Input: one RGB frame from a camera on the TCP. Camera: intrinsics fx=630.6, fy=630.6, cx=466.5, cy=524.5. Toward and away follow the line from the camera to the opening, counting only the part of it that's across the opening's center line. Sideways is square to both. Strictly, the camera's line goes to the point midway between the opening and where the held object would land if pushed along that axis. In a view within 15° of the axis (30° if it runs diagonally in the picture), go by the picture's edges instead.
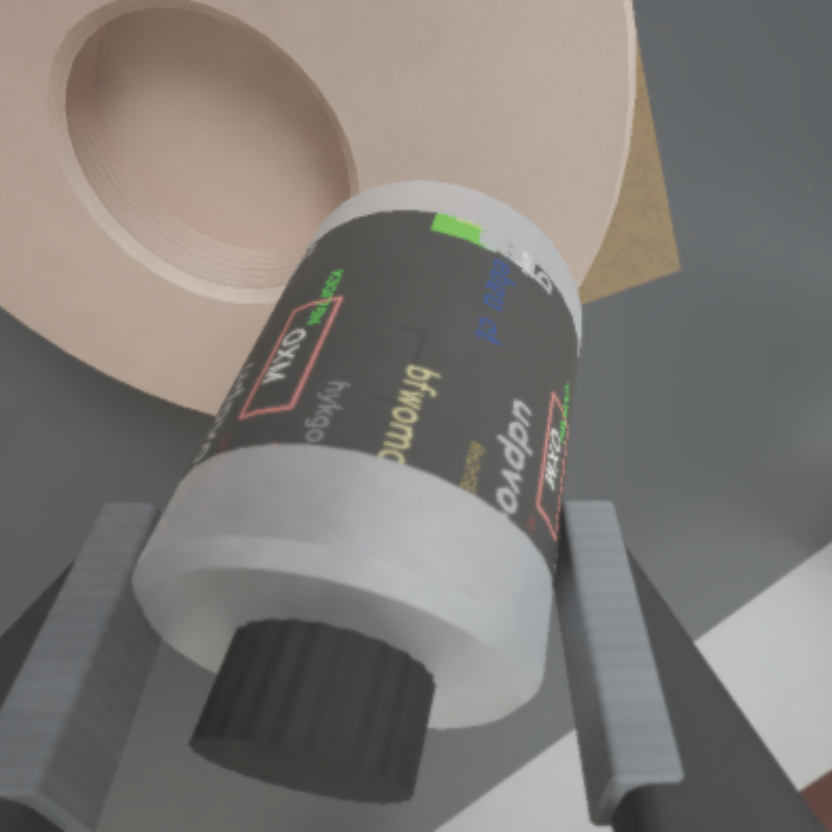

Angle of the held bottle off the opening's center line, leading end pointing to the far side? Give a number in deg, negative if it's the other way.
-4

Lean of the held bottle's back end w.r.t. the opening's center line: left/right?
left

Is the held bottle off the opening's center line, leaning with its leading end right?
yes

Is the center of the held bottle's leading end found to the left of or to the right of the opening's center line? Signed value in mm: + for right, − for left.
+42.2

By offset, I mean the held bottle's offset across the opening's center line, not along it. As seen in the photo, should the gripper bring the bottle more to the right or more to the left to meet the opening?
It should bring it more to the left.

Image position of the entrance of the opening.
(212, 179)

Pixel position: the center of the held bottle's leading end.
(442, 314)

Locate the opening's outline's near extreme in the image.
(224, 28)

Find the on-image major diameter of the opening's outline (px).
329

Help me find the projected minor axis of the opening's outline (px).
233

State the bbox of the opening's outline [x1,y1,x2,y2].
[60, 12, 348, 295]

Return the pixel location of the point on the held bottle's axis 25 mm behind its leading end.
(409, 422)

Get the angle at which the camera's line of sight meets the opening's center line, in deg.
33

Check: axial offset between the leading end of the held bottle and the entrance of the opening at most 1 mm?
no

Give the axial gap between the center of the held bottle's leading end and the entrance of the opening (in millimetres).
24.8

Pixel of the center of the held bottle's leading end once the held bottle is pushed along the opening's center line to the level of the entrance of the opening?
(446, 232)

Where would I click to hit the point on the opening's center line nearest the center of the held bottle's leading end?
(174, 260)

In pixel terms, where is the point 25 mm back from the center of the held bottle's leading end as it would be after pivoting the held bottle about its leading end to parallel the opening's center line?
(436, 423)
